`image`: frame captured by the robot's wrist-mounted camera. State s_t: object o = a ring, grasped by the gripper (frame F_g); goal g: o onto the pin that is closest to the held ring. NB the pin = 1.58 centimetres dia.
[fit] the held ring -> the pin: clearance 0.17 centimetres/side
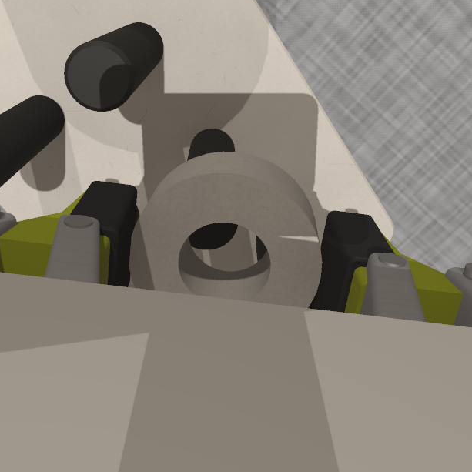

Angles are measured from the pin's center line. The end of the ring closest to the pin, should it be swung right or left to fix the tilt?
It should be swung left.

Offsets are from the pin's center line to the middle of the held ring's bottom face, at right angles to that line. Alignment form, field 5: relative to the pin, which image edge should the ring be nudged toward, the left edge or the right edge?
Left edge

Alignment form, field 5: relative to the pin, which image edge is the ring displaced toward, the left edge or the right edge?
Right edge
